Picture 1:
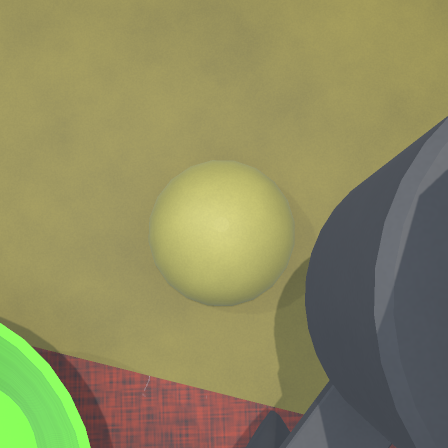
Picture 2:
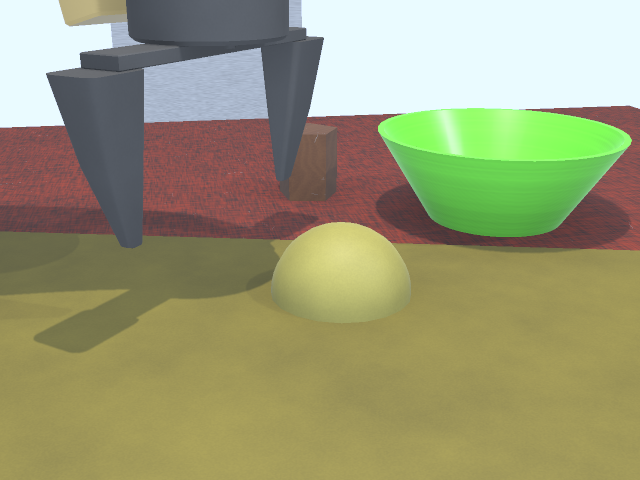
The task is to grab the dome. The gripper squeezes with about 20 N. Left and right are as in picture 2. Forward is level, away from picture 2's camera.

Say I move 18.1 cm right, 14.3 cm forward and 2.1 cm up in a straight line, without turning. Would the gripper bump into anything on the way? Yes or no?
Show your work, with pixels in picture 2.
Path of the gripper's tip: (217, 208) to (530, 108)
Height above the table: 3.5 cm to 5.6 cm
After 6.1 cm, a finger hits the bowl at (380, 131).
Answer: Yes
